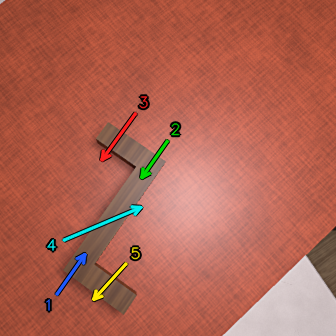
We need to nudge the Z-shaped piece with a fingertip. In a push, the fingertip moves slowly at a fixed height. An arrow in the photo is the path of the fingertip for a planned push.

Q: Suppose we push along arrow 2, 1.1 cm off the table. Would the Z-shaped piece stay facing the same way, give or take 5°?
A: Yes.
